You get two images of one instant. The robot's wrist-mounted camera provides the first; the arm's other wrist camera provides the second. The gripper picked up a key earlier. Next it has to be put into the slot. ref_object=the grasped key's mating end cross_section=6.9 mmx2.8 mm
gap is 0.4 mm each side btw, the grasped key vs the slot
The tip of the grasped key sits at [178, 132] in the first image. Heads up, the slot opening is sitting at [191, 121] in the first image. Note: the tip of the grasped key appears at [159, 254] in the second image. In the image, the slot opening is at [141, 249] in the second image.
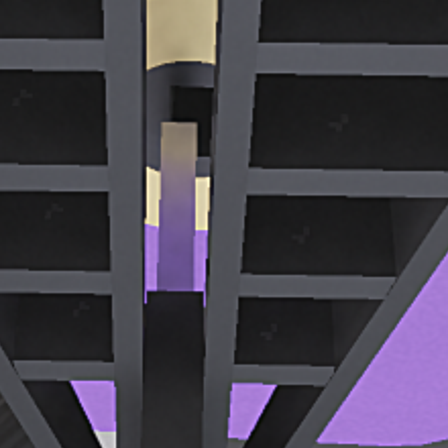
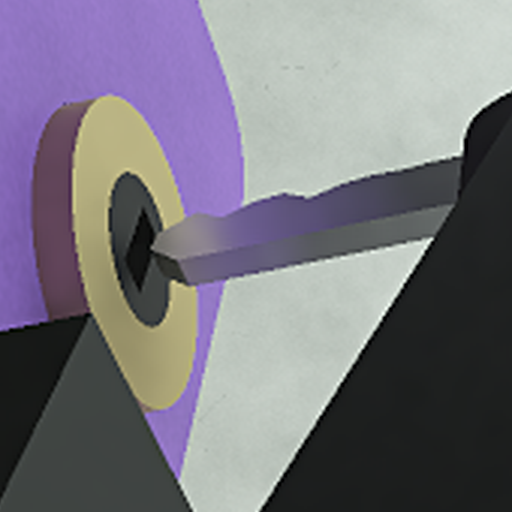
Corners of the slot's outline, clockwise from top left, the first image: [170, 85], [214, 87], [211, 156], [169, 155]
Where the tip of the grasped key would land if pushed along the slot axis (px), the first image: [179, 121]
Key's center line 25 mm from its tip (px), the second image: [451, 194]
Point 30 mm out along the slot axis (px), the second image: [496, 170]

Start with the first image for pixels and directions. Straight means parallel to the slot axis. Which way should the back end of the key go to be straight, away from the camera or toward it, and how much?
Away from the camera, 5.0 degrees.

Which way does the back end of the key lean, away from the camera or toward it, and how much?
Toward the camera, 5.0 degrees.
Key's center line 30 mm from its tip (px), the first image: [172, 410]
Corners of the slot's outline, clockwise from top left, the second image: [142, 205], [156, 239], [139, 294], [123, 259]
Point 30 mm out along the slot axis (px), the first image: [170, 418]

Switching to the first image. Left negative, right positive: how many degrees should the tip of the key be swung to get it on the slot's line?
2.0°
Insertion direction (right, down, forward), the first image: [0.07, -0.87, 0.48]

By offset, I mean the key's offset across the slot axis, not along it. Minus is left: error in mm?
-0.9 mm

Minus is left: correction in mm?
0.9 mm
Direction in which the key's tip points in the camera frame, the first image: [0.03, -0.83, 0.55]
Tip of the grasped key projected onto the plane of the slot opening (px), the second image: [144, 258]

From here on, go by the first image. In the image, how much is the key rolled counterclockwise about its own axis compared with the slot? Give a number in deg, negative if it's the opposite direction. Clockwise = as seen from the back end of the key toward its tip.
0.0
